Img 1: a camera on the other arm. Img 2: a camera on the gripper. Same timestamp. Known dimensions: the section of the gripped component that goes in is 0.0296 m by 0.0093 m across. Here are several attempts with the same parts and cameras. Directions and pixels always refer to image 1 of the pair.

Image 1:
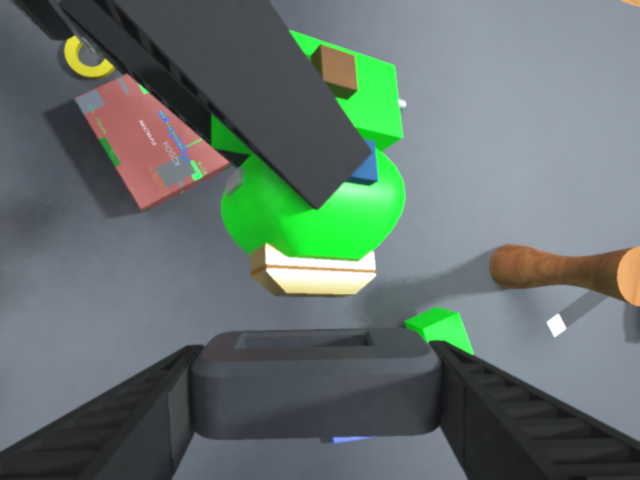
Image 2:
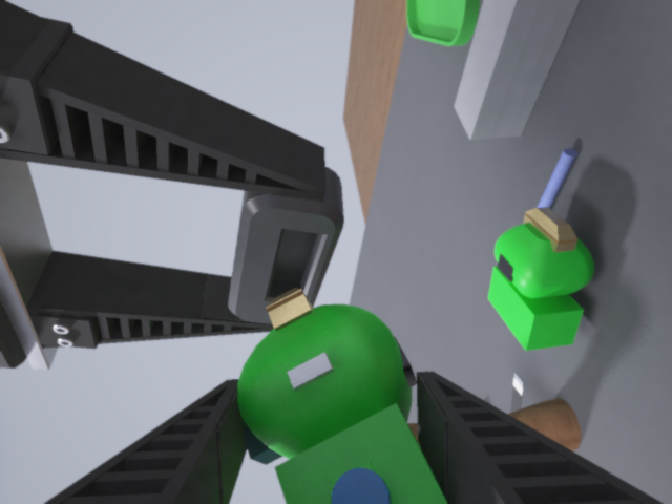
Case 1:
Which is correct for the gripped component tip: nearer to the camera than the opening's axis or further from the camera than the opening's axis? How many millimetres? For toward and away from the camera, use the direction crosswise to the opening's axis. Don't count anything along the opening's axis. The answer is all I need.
2 mm further
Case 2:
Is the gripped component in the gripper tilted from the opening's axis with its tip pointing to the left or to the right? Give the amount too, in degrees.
2° right
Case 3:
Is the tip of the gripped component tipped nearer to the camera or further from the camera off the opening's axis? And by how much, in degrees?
21° nearer
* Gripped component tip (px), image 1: x=316, y=295
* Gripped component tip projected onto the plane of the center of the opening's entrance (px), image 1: x=317, y=336

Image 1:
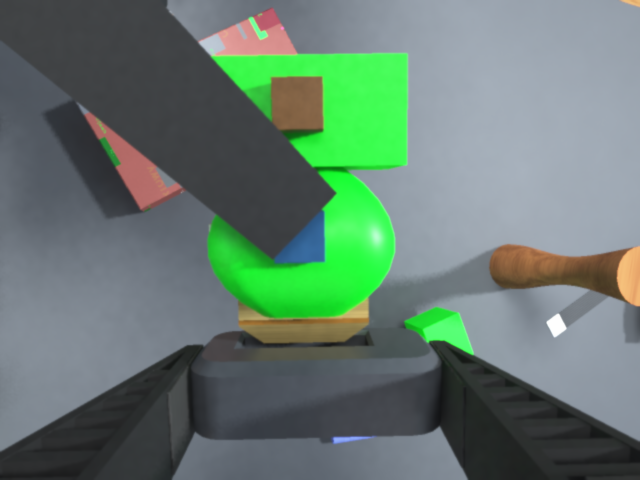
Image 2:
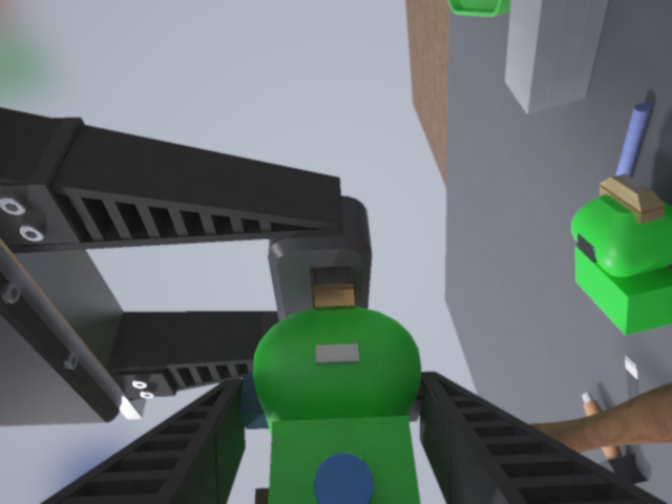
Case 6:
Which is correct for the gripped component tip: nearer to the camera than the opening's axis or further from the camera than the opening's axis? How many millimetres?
0 mm
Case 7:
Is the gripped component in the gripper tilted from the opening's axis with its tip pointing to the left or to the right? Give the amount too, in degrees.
0°
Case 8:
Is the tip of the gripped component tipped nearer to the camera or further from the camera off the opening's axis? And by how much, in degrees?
0°
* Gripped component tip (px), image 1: x=304, y=338
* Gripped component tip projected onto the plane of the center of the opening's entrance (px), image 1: x=304, y=338

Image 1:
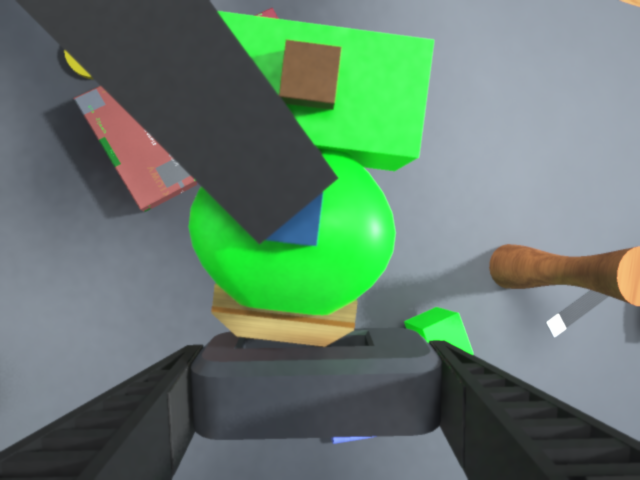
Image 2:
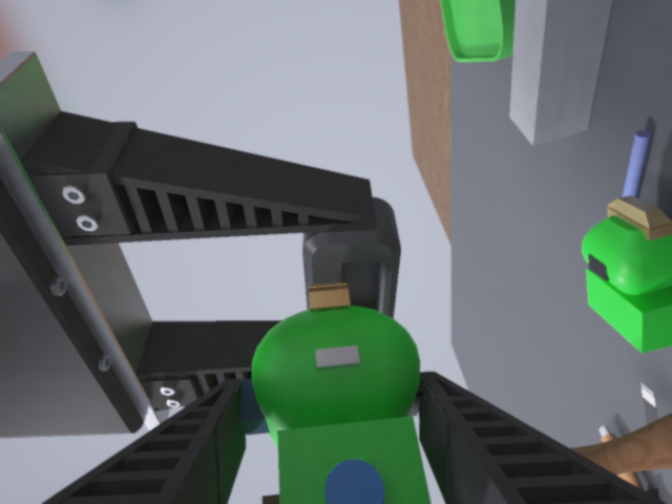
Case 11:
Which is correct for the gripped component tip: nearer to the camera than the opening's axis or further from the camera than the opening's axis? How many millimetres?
10 mm nearer
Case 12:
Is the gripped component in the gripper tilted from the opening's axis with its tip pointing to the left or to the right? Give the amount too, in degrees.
8° left
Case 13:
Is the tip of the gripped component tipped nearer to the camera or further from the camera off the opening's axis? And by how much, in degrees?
3° nearer
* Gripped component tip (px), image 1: x=281, y=337
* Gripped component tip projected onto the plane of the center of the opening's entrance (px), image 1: x=282, y=354

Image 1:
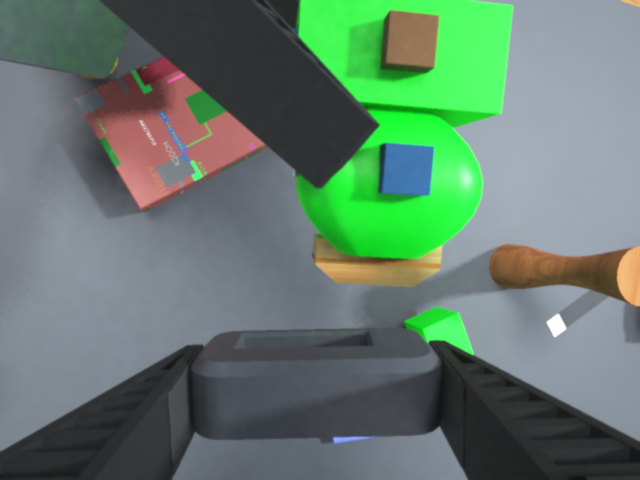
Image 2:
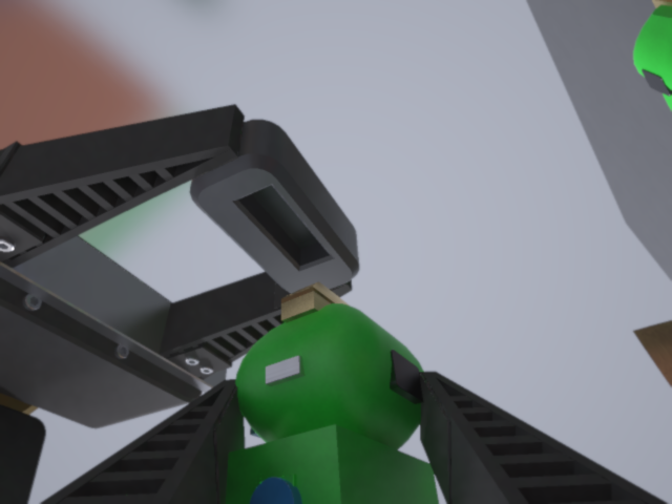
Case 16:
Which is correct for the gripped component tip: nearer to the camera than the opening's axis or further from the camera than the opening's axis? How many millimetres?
4 mm further
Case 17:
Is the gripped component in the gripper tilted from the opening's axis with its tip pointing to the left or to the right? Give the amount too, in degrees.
5° left
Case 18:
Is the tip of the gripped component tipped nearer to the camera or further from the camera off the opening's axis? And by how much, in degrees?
0°
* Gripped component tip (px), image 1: x=372, y=282
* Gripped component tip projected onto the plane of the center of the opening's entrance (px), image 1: x=373, y=333
